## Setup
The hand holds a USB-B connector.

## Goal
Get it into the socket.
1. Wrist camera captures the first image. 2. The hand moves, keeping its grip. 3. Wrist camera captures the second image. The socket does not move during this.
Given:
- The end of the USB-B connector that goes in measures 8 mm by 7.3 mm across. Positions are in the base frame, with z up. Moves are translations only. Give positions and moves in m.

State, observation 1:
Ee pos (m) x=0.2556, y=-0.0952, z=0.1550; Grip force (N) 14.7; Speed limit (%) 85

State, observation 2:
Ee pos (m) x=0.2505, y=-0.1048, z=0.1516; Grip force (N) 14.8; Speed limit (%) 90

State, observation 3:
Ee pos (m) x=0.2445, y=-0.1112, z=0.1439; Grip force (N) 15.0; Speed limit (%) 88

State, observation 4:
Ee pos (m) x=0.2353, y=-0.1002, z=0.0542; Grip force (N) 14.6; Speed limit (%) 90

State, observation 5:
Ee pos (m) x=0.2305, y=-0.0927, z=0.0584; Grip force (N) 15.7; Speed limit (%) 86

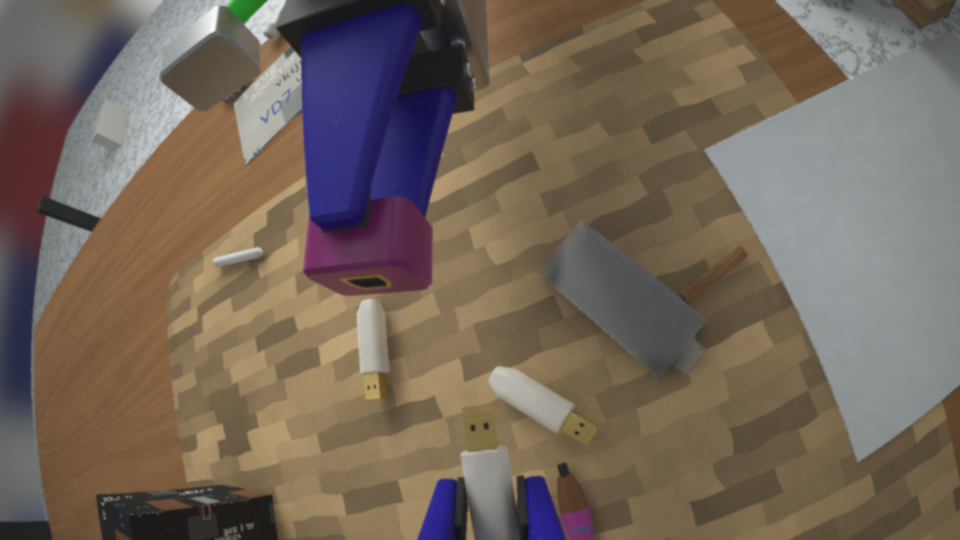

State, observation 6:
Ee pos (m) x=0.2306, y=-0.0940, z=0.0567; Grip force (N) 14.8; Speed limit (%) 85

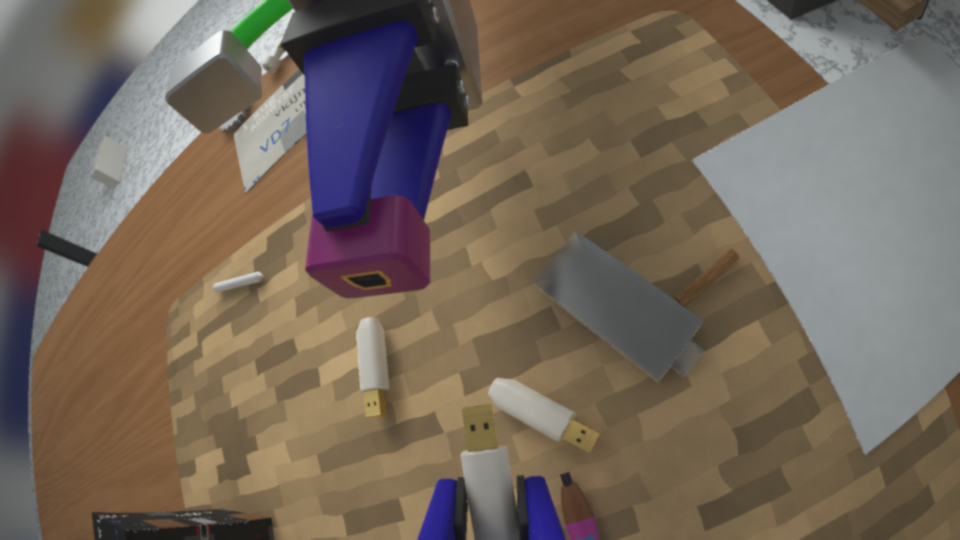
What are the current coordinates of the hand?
x=0.2306, y=-0.0940, z=0.0567
